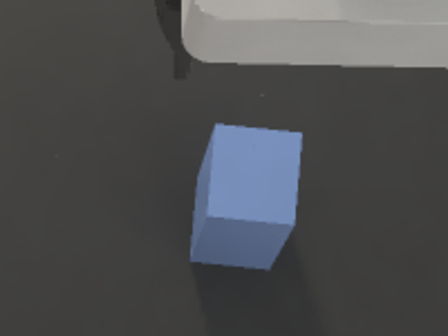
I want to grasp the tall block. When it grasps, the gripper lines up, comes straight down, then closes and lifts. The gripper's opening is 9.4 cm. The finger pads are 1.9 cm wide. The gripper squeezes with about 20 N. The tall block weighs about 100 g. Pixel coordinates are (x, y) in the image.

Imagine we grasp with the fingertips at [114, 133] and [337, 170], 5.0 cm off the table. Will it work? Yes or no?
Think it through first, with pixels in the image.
Way in: clear.
The fingers overlap it by 3.8 cm from their tips.
Width at the pads: 3.6 cm
Once gripped, the pads press on it about 5° from head-on.
Weight: about 100 g
Center of mass: [243, 200], 1.6 cm horizontally from the middle of where it's gripped
The pads can hold that.
Answer: Yes
